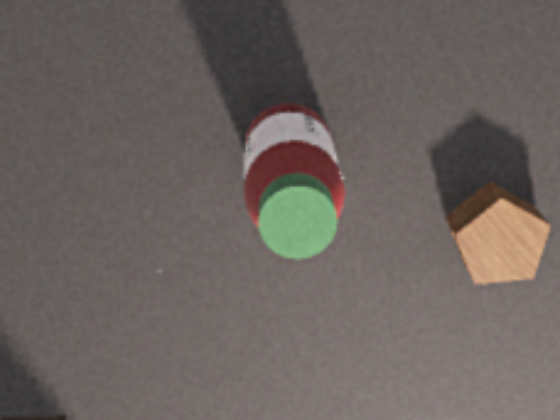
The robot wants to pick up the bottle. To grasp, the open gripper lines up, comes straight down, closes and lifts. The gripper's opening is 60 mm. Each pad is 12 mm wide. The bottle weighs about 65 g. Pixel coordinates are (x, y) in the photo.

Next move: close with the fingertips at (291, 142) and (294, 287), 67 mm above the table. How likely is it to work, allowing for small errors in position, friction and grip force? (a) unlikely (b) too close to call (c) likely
c
